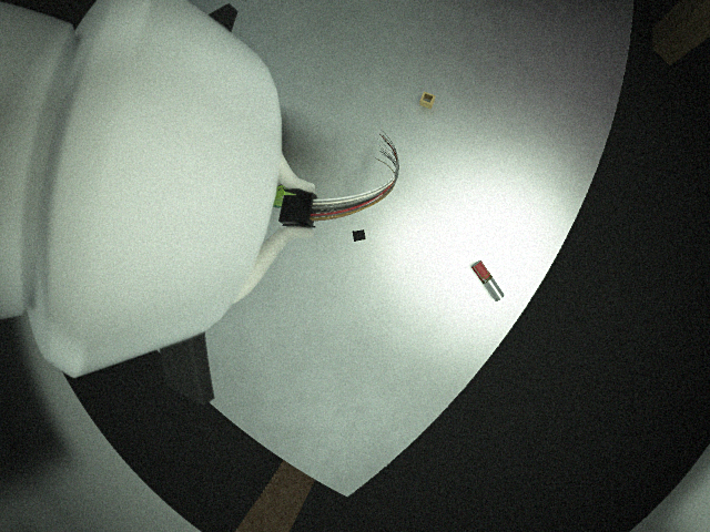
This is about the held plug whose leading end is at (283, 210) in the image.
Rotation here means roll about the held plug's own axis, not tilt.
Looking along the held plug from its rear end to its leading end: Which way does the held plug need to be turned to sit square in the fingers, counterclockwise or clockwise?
Counterclockwise
